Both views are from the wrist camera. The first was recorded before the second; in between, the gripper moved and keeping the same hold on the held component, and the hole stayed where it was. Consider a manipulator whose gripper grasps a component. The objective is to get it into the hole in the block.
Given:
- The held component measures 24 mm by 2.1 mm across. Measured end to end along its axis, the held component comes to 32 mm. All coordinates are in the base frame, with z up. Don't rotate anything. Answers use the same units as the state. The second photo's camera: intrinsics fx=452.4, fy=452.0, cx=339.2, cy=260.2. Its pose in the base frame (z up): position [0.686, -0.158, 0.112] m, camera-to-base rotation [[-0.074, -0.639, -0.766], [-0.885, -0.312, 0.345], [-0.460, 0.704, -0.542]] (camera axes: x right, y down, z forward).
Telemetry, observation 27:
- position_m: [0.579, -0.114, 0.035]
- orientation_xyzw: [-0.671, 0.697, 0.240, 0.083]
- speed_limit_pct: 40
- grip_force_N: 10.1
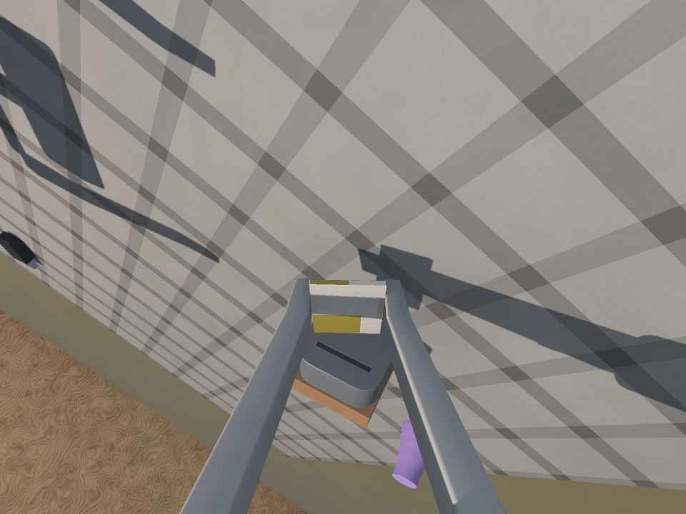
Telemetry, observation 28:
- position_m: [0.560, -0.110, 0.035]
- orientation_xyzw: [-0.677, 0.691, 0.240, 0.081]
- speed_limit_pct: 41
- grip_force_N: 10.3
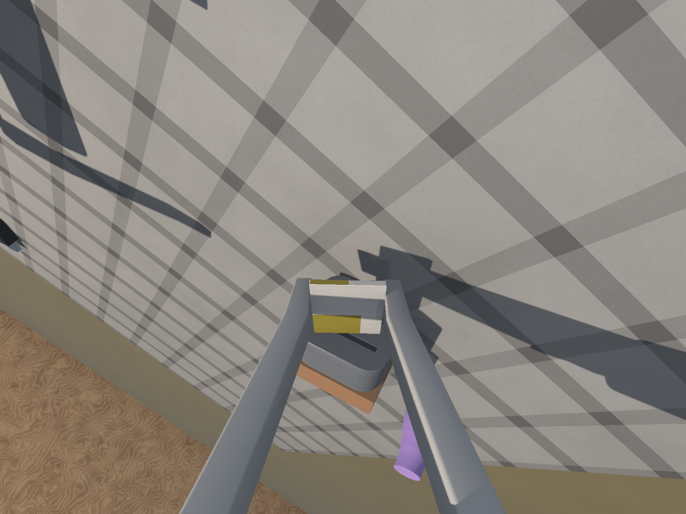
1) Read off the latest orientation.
[-0.677, 0.691, 0.240, 0.081]
